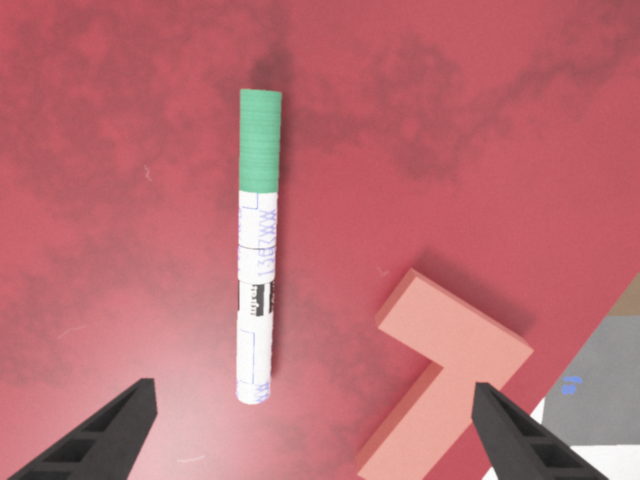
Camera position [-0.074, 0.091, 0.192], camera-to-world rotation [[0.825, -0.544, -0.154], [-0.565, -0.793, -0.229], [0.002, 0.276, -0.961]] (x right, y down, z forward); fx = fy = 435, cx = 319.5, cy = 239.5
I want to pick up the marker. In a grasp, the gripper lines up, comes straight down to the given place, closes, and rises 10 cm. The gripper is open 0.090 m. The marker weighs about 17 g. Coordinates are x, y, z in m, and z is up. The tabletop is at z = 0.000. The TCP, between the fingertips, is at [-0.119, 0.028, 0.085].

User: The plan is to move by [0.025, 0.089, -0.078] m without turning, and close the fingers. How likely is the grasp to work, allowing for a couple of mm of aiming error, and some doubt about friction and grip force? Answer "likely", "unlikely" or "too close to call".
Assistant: likely
